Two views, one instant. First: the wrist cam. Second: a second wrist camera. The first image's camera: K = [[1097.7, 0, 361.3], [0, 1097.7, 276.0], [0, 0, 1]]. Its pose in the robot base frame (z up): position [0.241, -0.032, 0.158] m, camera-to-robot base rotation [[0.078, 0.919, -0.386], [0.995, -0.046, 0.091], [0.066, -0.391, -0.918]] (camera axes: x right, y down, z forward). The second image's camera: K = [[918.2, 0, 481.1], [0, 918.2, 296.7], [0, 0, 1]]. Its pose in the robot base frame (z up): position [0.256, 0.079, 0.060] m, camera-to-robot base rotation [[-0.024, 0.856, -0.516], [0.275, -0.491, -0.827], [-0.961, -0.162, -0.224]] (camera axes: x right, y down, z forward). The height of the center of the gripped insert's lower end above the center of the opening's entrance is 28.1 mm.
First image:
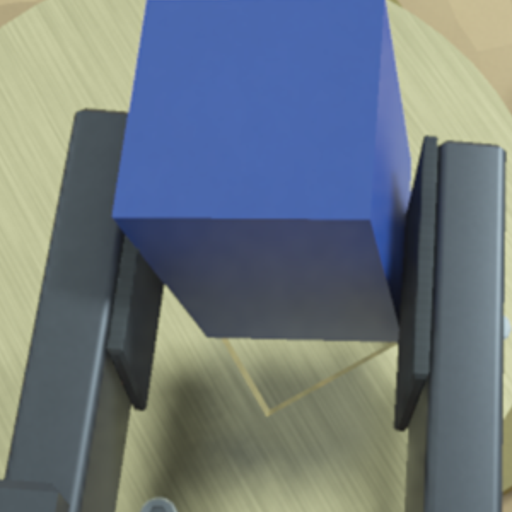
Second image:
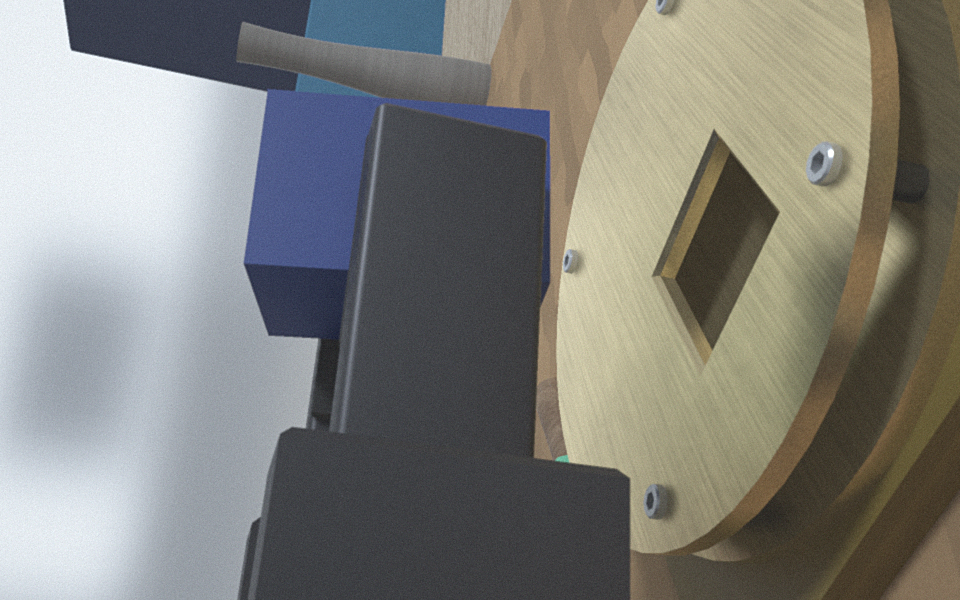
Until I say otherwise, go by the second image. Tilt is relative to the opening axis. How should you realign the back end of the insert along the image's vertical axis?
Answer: Tilt it up
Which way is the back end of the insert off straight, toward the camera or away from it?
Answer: Away from the camera, by 8°.
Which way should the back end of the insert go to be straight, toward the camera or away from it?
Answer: Toward the camera, by 8°.
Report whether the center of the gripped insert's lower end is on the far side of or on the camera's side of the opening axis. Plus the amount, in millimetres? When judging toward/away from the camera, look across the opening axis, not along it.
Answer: 3.1 mm to the camera's side
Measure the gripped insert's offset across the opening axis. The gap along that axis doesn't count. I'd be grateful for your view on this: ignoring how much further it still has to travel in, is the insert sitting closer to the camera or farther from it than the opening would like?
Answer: closer
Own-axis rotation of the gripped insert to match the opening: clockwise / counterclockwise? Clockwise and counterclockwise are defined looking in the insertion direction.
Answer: Counterclockwise
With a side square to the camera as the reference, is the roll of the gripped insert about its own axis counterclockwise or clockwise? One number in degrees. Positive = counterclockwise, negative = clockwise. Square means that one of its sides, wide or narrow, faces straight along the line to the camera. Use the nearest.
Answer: 27
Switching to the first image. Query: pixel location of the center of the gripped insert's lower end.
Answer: [311, 248]
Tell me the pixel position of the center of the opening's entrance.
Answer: [301, 298]
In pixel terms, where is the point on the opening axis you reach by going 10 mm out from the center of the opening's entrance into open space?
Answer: [302, 273]
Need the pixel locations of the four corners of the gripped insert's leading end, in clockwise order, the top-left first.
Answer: [227, 162], [411, 162], [402, 342], [206, 338]
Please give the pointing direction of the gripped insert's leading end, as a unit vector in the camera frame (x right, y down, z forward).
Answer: [0.12, 0.37, 0.92]
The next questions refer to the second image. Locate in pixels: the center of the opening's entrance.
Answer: [707, 248]
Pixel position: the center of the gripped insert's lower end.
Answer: [536, 236]
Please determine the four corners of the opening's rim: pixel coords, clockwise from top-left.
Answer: [713, 136], [774, 214], [700, 367], [654, 274]
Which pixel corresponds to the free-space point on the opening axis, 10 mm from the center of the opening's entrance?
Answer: [647, 237]
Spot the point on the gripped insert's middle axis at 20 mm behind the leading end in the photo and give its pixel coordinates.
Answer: [397, 227]
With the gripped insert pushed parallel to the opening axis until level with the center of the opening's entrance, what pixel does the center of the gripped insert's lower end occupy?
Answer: [712, 269]
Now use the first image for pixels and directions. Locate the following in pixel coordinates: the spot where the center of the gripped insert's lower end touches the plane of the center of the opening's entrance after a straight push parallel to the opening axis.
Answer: [307, 322]
